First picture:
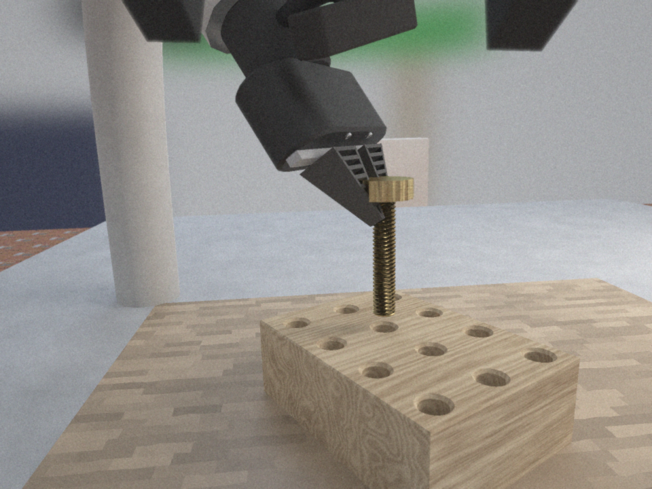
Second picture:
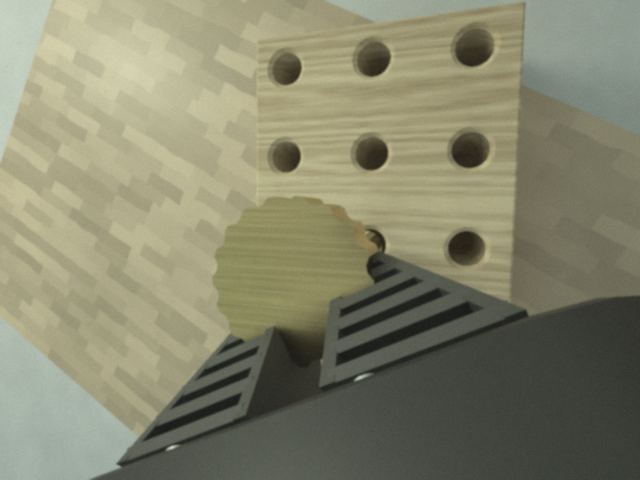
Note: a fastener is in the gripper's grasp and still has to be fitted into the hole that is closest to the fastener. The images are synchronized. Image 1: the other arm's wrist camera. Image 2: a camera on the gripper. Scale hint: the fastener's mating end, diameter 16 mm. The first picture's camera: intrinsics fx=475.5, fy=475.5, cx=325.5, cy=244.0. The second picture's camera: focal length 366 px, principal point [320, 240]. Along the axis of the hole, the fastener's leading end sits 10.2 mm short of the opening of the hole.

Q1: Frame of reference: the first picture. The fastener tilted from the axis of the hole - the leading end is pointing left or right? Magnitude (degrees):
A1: 0 degrees
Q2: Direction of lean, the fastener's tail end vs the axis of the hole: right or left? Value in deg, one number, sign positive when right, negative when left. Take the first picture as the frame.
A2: 0
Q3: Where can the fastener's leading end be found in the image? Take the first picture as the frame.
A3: [384, 313]
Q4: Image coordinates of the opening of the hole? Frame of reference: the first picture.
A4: [384, 326]
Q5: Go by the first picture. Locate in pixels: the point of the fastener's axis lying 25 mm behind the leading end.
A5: [384, 278]
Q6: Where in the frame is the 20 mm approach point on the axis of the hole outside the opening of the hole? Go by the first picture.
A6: [384, 299]
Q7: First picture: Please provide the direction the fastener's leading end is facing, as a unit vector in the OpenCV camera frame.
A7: [0.03, 0.97, 0.22]
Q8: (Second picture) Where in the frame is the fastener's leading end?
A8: [365, 247]
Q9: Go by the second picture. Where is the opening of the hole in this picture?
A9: [368, 245]
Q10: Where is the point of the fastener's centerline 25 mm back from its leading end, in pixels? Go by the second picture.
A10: [353, 252]
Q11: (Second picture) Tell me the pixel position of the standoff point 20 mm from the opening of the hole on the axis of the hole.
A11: [361, 248]
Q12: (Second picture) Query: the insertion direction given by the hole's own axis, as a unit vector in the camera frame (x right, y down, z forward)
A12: [0.30, -0.06, 0.95]
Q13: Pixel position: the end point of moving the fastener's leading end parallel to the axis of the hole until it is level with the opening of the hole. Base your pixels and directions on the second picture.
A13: [368, 245]
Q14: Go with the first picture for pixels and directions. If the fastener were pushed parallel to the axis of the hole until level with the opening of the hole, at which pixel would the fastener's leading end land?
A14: [384, 326]
